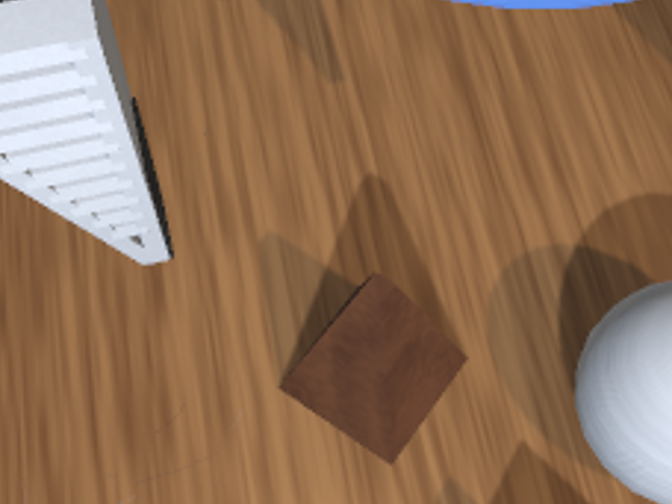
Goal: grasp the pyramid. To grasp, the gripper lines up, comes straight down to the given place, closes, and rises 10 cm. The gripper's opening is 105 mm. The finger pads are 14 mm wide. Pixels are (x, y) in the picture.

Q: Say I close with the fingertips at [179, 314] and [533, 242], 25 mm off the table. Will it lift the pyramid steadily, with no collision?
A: No.
